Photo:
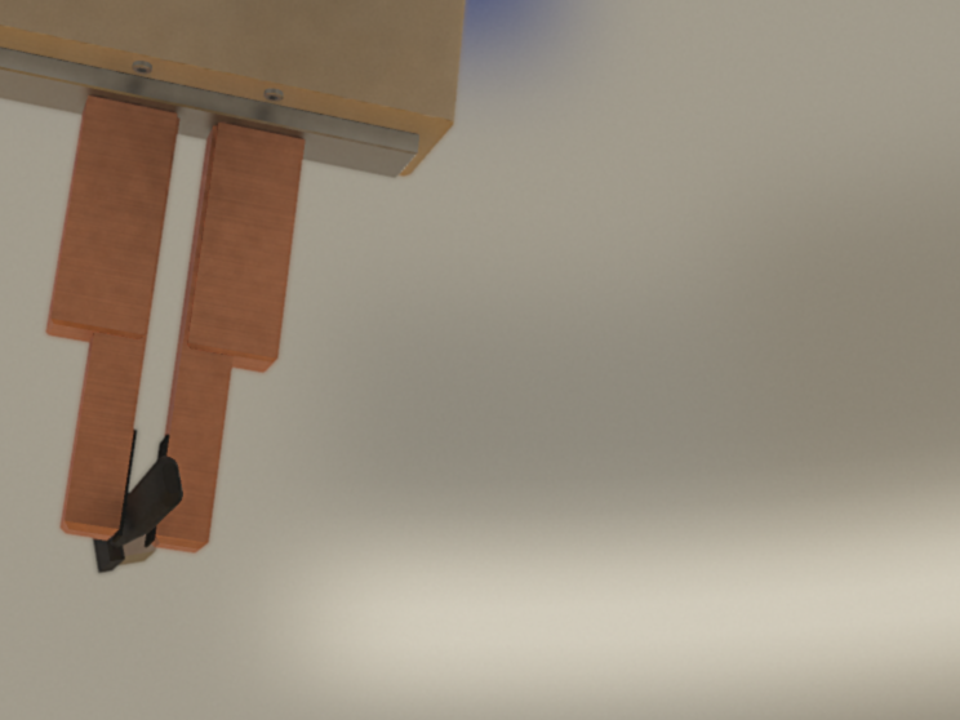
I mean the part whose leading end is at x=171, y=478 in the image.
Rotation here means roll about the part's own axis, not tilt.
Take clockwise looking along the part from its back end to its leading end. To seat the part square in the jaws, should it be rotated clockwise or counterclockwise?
Counterclockwise
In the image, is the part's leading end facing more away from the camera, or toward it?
Toward
